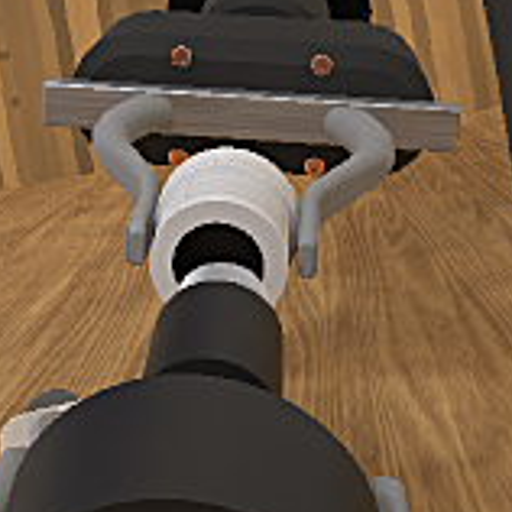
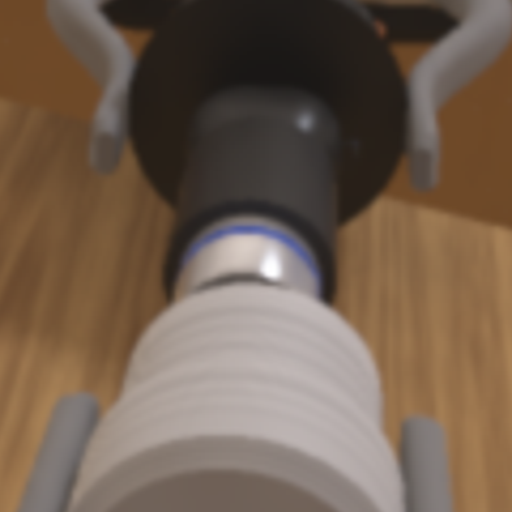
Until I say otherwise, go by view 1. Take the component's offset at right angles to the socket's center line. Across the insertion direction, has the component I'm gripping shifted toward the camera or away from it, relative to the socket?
It has shifted away from the camera.
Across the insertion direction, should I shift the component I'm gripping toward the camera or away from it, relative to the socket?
I should shift it toward the camera.
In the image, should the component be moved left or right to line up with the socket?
Left
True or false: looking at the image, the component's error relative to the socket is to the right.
True
